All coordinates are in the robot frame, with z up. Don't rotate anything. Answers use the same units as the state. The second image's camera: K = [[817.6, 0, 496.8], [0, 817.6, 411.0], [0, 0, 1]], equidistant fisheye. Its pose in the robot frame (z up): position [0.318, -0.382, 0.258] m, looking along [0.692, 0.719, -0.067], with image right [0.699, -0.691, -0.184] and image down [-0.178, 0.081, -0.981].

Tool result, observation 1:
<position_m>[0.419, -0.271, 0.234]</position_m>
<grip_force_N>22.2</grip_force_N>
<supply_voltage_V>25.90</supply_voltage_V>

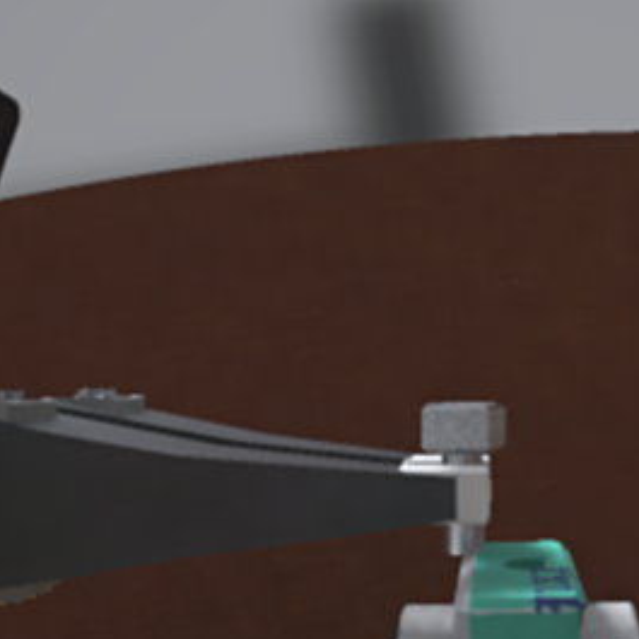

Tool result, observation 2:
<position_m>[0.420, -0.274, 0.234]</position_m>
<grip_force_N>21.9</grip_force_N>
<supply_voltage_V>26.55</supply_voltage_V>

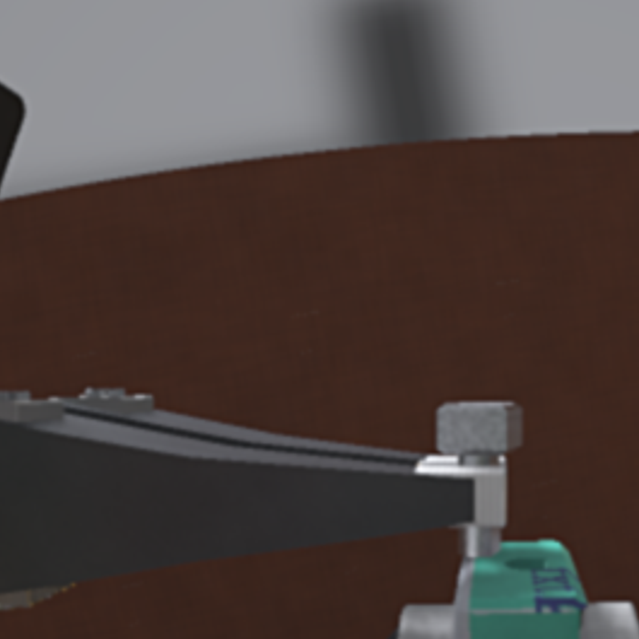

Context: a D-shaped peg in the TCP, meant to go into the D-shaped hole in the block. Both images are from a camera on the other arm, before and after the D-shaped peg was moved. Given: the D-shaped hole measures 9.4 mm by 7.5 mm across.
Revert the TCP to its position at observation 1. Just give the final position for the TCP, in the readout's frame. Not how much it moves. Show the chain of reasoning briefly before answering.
Now at [0.420, -0.274, 0.234]
Move by [-0.001, 0.003, 0.000]
x: 0.420 - 0.001 = 0.419
y: -0.274 + 0.003 = -0.271
z: 0.234 + 0.000 = 0.234
Final answer: [0.419, -0.271, 0.234]
